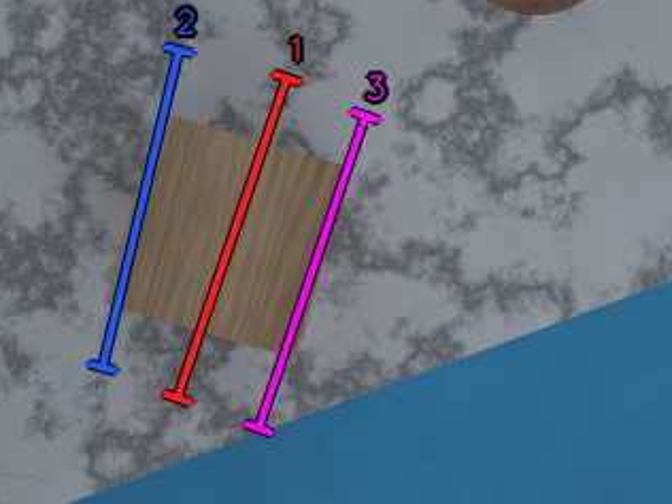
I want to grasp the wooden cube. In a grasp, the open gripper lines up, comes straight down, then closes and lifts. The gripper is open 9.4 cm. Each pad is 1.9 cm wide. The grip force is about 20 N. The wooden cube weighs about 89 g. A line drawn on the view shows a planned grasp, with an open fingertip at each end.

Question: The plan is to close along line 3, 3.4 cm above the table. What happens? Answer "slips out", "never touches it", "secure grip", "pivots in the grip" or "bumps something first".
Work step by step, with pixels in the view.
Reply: Open fingertips: (258, 428) and (365, 115)
Way in: clear.
The fingers overlap it by 1.9 cm from their tips.
Width at the pads: 5.2 cm
Once gripped, the pads press on it head-on.
Weight: about 89 g
Center of mass: (230, 229), 2.4 cm horizontally from the middle of where it's gripped
The pads can hold that.
Answer: secure grip
